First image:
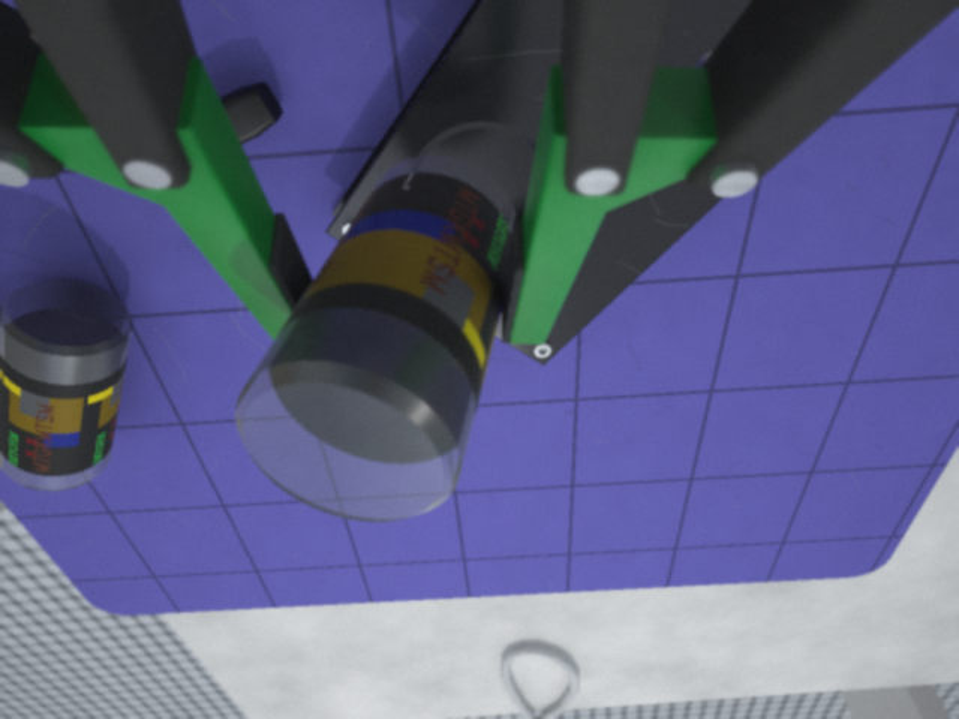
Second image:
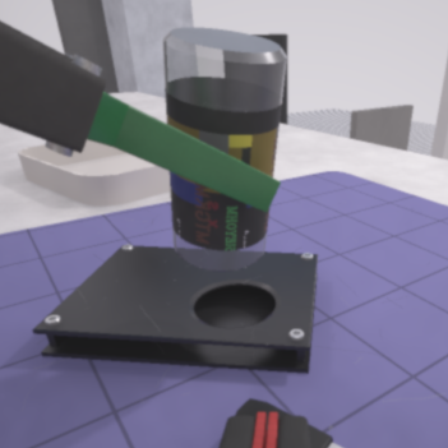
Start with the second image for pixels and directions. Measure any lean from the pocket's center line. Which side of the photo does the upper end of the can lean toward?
The right.

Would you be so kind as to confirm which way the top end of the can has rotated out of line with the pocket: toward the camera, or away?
Toward

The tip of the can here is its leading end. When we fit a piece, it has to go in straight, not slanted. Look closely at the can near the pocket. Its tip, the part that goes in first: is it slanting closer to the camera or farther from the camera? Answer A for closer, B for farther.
B

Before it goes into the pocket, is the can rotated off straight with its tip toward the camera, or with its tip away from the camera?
It's rotated with its tip away from the camera.

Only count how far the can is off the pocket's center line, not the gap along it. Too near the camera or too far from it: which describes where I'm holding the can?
Too near the camera.

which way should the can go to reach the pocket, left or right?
right

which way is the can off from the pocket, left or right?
left

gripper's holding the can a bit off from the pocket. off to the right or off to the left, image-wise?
to the left
